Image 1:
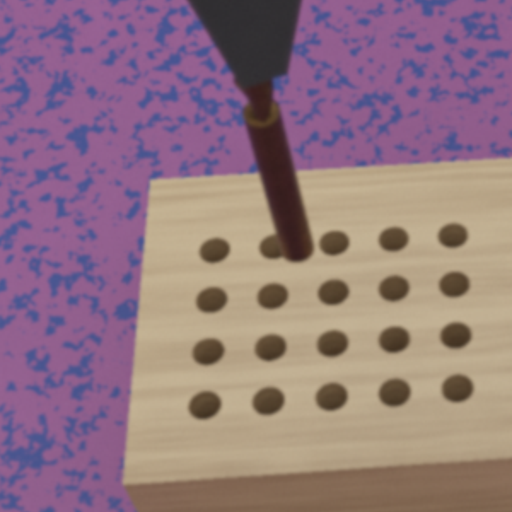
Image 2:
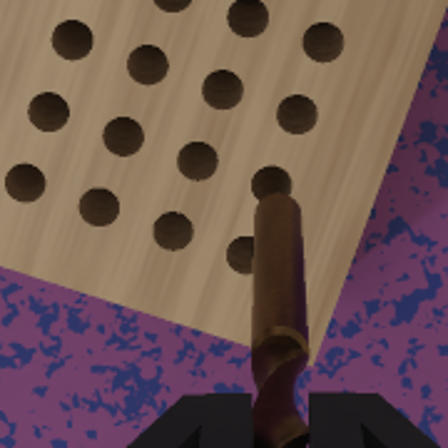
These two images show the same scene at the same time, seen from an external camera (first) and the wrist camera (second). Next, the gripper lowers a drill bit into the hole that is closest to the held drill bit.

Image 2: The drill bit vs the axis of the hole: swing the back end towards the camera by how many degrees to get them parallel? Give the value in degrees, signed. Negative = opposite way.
0
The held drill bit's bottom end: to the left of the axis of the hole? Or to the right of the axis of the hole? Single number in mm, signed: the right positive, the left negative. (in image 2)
-2.0
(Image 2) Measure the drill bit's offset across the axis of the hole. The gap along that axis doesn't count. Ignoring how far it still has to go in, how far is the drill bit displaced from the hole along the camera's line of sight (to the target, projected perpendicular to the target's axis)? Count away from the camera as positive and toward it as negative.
-0.9 mm
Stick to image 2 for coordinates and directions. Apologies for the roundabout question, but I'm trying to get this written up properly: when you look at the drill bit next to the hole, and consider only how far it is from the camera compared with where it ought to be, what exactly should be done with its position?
Move it farther from the camera
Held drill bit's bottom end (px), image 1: [298, 250]
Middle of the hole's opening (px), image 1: [331, 396]
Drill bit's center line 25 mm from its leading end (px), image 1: [259, 104]
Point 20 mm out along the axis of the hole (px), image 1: [307, 307]
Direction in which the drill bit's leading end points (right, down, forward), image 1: [-0.01, 0.56, 0.83]
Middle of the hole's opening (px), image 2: [297, 114]
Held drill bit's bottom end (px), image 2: [278, 214]
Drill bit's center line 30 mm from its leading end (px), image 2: [280, 399]
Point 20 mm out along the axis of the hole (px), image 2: [301, 187]
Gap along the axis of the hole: 28.1 mm
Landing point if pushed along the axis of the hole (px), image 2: [276, 106]
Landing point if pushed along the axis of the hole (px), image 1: [332, 381]
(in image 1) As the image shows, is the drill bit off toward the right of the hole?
Yes
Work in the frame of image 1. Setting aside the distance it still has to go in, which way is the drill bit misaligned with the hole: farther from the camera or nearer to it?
Farther
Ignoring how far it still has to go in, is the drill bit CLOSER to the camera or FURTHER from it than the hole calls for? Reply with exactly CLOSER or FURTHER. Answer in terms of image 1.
FURTHER
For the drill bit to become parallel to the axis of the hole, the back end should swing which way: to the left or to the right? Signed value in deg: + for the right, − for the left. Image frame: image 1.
0
